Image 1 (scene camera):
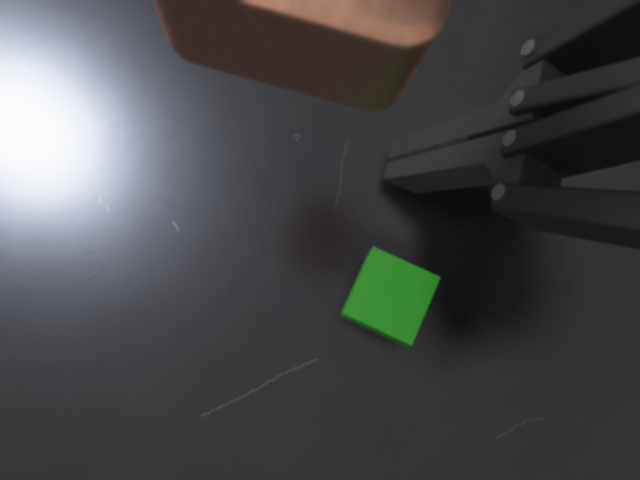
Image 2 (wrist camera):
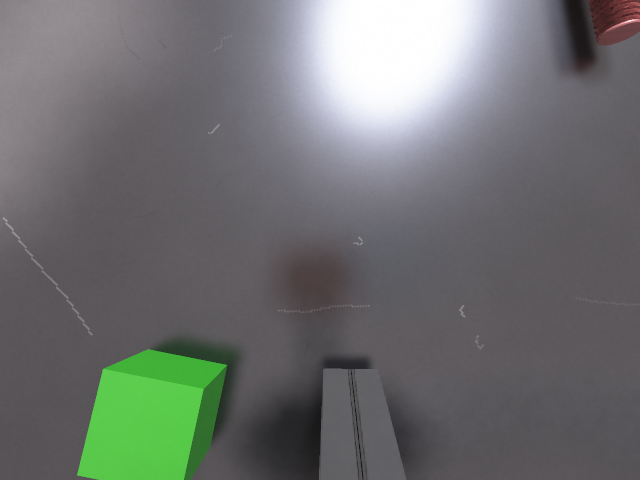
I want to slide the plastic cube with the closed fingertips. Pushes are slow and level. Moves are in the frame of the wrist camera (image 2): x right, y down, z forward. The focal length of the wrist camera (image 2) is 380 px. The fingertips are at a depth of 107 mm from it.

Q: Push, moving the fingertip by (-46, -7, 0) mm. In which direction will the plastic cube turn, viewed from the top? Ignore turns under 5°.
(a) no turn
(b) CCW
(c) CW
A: b
